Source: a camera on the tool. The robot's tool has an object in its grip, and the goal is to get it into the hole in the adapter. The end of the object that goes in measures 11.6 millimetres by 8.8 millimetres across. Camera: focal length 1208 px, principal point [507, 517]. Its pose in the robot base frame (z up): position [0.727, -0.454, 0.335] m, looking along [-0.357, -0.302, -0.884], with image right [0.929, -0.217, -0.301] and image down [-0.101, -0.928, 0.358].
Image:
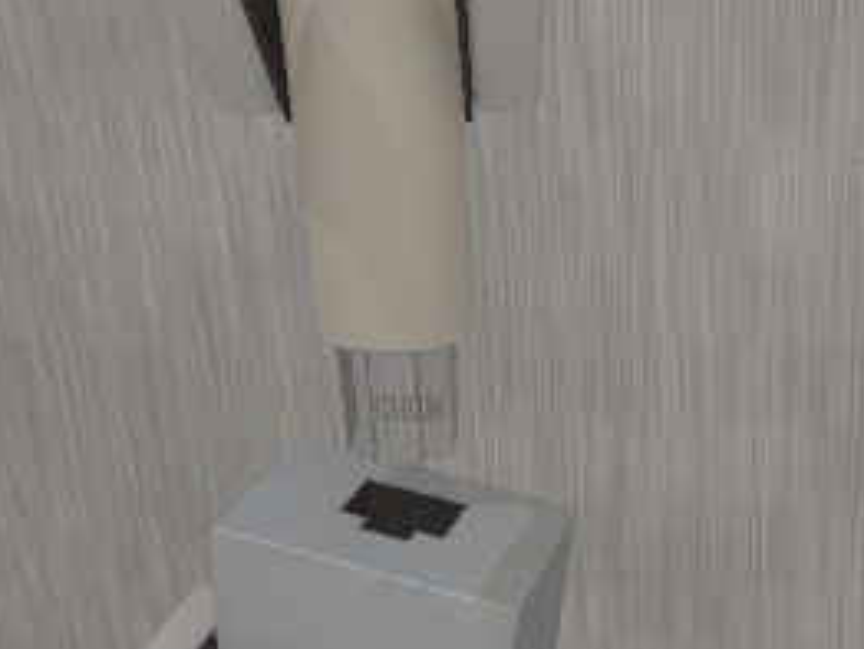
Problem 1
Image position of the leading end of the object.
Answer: [405, 441]
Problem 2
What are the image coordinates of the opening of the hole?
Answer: [404, 508]
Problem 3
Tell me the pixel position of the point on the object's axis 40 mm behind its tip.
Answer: [377, 81]
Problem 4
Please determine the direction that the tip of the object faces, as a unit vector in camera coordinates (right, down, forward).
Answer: [0.01, 0.79, 0.61]
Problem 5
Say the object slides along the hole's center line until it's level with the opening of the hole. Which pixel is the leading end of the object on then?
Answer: [402, 490]
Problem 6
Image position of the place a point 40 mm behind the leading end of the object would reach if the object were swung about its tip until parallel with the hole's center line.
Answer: [421, 74]
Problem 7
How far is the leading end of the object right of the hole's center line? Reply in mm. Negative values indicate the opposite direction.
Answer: -0.3
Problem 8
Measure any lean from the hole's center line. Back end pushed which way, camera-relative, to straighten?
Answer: Away from the camera.
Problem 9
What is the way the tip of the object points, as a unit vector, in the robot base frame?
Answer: [-0.29, -0.92, -0.26]
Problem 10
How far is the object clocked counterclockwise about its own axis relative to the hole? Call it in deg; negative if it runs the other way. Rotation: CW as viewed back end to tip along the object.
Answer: 15
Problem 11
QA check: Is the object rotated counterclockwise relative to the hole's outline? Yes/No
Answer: Yes
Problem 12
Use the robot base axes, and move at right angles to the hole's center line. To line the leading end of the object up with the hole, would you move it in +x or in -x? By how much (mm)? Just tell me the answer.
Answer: +x, 1.3 mm
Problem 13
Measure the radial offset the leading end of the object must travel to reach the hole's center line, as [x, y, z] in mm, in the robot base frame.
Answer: [1.3, -1.1, 3.4]
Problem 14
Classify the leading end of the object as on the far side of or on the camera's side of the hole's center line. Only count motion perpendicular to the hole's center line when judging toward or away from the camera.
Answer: far side
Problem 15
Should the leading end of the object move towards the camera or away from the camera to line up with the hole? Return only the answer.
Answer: towards
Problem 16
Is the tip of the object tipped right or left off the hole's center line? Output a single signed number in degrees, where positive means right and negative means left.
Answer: 6
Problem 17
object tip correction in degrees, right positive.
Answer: -6
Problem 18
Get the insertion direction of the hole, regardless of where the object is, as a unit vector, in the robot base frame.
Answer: [-0.36, -0.92, -0.17]
